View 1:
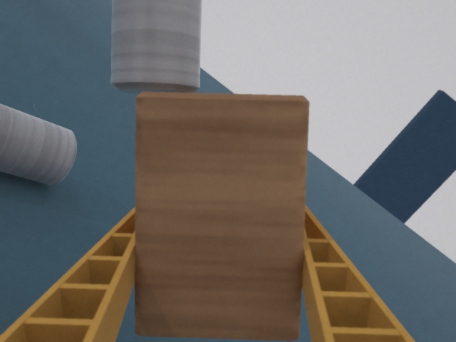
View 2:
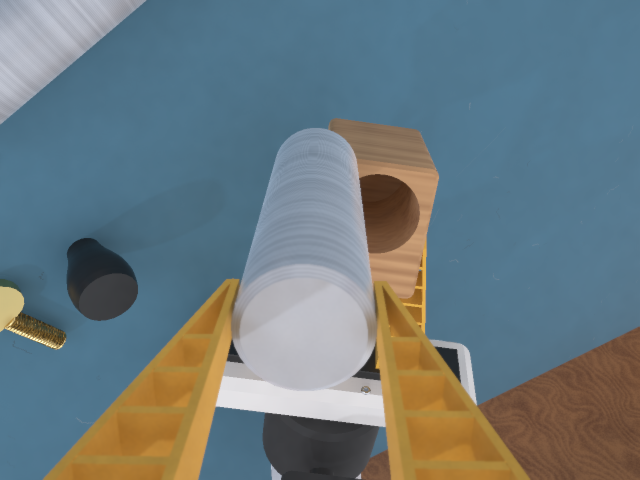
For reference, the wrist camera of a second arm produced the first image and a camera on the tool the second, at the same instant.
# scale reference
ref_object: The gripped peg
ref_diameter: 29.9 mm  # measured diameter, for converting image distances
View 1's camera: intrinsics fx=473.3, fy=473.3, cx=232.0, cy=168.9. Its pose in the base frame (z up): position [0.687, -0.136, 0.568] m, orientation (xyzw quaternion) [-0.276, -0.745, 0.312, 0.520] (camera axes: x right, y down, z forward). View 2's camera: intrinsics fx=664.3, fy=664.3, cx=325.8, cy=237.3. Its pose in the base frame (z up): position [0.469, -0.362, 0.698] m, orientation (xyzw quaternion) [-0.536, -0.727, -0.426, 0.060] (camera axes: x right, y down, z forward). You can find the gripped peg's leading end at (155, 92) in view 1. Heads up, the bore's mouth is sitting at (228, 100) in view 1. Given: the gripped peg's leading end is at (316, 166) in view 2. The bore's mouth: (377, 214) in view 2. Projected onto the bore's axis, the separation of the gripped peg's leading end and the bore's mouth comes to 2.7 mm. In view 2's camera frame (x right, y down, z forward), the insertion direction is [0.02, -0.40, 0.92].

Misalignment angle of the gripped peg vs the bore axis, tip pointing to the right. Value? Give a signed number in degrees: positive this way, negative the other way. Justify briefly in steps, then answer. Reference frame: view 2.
Tip at (316, 166)
50 mm back along its center line: (312, 215)
If it were straight, that would be at (311, 218)
The difference has a component of 1.7 px to the right
At about 3.38 px/mm, that's 1.7 / 3.38 = 0.5 mm
Its back end leans asin(0.5 / 50) = 1° that way, so its tip points to the left
=> -1

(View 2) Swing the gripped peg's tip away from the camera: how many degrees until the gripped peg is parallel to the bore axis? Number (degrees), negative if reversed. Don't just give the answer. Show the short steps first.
If it were straight, the gripped peg would be seen about 18° from end-on
It's seen about 17° from end-on
Its back end leans 18 - 17 = 1° nearer to the camera, so its tip points further from the camera
=> -1

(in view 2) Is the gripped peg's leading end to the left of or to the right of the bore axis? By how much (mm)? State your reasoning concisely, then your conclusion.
Tip at (316, 166), bore at (377, 214)
Gap along the axis ≈ 2.7 mm
Pushed straight in, it lands at (316, 164)
Its miss has a component of 58.7 px to the left
Scale that way ≈ 2.67 px/mm
Offset = 58.7 / 2.67 = 22.0 mm
=> 22.0 mm left

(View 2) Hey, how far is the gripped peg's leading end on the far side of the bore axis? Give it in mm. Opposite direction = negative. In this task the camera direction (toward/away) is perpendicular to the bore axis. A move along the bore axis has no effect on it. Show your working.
View 2: tip at (316, 166), bore at (377, 214)
View 1: tip at (155, 92), bore at (228, 100)
Let g be the gap along the axis, d the offset away from view 2's camera, and s the offset to the right in view 2
s ≈ -22.0 mm
In view 2 it looks -20.5 mm out along the axis: 0.37 g + 0.92 d + 0.11 s = -20.5
In view 1 it looks 2.0 mm out along the axis: 1.0 g + 0.05 d - 0.01 s = 2.0
Solving: g = 2.8 mm, d = -20.8 mm
=> -20.8
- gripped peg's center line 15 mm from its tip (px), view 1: (156, 47)
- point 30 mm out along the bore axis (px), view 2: (381, 247)
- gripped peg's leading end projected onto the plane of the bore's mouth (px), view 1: (155, 100)
